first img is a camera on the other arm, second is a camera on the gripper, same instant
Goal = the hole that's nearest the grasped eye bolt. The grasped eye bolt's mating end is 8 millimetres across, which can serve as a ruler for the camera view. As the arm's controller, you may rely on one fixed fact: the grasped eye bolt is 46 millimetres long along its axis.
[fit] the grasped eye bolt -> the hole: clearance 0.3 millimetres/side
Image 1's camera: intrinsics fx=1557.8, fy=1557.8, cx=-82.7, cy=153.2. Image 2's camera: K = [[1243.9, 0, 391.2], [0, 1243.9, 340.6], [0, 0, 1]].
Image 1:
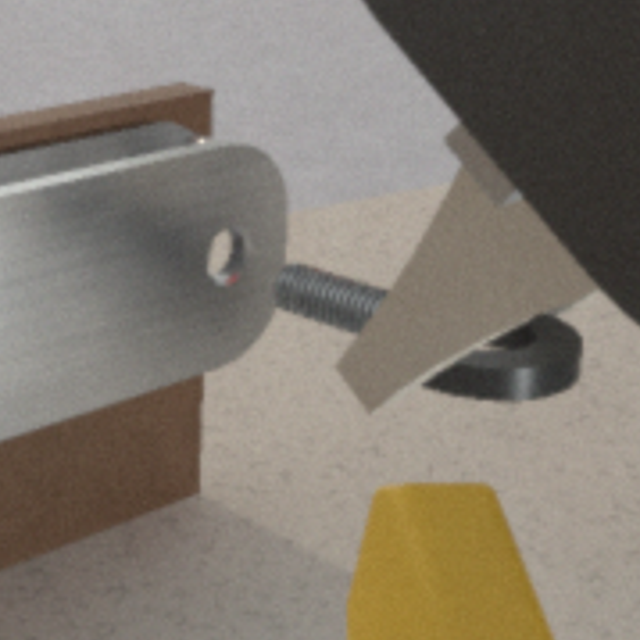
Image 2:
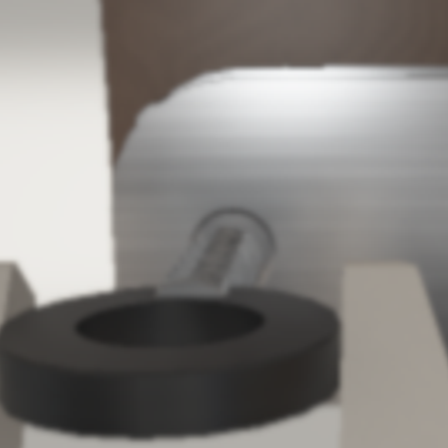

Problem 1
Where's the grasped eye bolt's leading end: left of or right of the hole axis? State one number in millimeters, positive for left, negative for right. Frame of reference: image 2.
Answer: 0.0
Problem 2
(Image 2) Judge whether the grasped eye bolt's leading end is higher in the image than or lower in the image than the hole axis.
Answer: higher
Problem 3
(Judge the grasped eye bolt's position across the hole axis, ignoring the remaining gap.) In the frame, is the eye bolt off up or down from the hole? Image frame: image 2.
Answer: up
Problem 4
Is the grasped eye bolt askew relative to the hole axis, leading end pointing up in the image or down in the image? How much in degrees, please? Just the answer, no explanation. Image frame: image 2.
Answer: 0°
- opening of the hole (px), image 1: [229, 256]
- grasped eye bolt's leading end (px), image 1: [288, 285]
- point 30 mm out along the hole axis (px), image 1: [380, 310]
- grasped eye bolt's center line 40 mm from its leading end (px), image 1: [528, 362]
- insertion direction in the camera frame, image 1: [-0.57, -0.21, 0.80]
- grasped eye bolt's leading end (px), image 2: [226, 263]
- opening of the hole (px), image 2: [232, 252]
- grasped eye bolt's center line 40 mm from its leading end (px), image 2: [154, 381]
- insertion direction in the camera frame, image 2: [-0.08, -0.27, 0.96]
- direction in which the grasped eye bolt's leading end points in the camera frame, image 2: [0.00, -0.27, 0.96]
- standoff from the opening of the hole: 12.5 mm
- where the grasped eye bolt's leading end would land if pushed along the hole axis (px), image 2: [232, 240]
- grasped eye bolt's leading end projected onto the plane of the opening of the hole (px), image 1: [229, 264]
